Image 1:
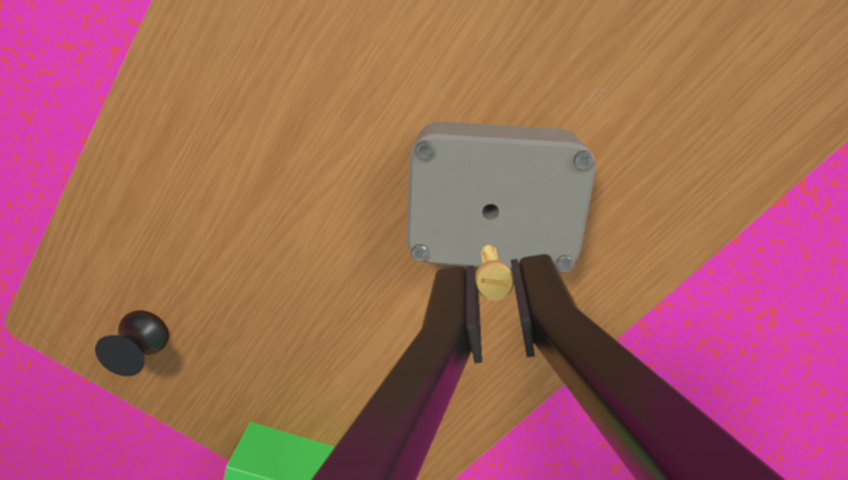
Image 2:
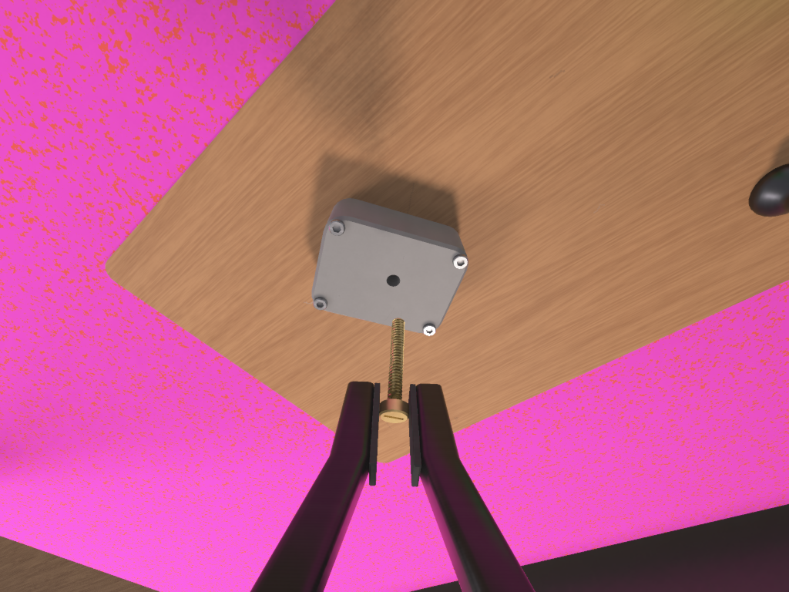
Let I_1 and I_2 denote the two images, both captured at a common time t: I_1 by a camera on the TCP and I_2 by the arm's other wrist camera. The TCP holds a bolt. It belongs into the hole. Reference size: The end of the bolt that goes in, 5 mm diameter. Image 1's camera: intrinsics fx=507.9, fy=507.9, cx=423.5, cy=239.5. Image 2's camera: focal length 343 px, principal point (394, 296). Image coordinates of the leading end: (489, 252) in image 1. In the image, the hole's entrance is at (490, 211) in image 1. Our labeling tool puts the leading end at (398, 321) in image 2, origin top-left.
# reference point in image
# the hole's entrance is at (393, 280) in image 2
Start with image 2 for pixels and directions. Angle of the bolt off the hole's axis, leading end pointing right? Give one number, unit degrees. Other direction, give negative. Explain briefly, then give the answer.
Leading end at (398, 321)
30 mm back along its center line: (394, 393)
If it were straight, that would be at (399, 380)
The difference has a component of 4.4 px left
At about 3.11 px/mm, that's 4.4 / 3.11 = 1.4 mm
Its rear end leans asin(1.4 / 30) = 3° that way, so its leading end points right
Answer: 3

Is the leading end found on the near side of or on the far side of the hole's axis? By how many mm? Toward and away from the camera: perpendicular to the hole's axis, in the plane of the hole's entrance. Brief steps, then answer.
Image 2: leading end at (398, 321), hole at (393, 280)
Image 1: leading end at (489, 252), hole at (490, 211)
Let g be the gap along the axis, d the offset away from image 2's camera, and s the offset to the right in image 2
s ≈ 2.1 mm
In image 2 it looks 15.8 mm out along the axis: 0.51 g + 0.86 d - 0.01 s = 15.8
In image 1 it looks 12.8 mm out along the axis: 0.35 g - 0.93 d + 0.08 s = 12.8
Solving: g = 33.0 mm, d = -1.2 mm
Answer: near side, 1.2 mm

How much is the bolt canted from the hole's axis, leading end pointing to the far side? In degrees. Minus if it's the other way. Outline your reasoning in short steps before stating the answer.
If it were straight, the bolt would be seen about 38° from end-on
It's seen about 52° from end-on
Its rear end leans 52 - 38 = 14° to the far side, so its leading end points to the near side
Answer: -14
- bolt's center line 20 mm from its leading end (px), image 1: (491, 266)
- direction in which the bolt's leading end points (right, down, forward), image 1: [0.09, -0.17, 0.98]
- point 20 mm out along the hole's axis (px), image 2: (393, 305)
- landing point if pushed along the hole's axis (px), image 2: (397, 278)
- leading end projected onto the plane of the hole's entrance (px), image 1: (485, 215)
